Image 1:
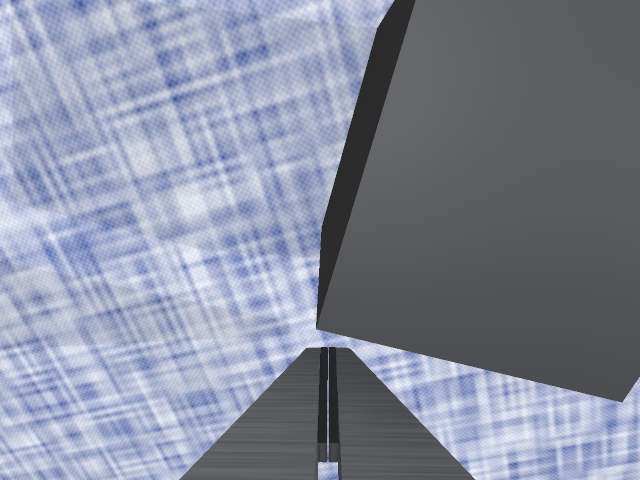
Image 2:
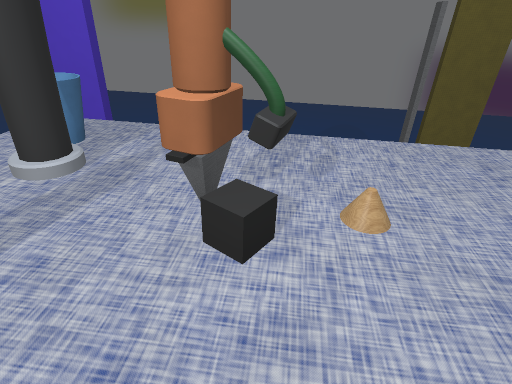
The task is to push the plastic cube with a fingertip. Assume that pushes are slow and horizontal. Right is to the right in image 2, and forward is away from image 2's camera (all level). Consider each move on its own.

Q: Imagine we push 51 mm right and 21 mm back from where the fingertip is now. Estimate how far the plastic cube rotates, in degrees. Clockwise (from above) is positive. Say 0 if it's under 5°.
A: 34

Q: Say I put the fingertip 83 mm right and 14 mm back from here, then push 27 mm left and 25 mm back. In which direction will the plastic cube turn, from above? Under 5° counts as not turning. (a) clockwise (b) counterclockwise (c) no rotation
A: a

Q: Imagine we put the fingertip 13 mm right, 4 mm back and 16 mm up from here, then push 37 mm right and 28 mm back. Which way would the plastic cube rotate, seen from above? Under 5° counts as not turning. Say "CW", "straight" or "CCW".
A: CW

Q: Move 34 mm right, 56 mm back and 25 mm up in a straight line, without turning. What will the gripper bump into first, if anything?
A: The plastic cube
